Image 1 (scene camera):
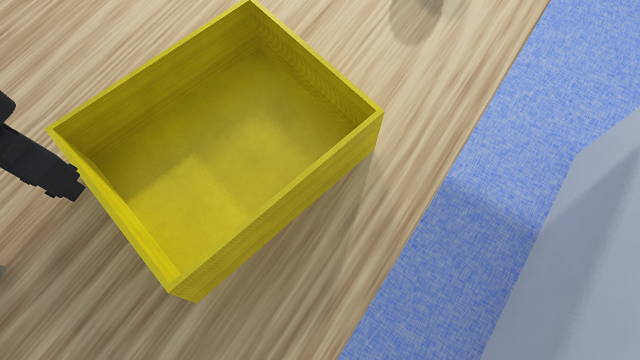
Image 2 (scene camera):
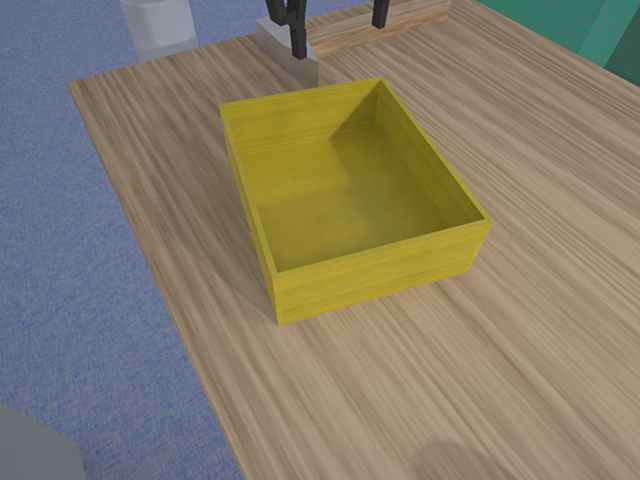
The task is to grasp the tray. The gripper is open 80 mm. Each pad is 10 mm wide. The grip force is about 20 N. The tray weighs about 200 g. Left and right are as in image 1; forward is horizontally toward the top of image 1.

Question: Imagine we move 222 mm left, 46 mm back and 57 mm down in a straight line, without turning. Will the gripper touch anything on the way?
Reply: No
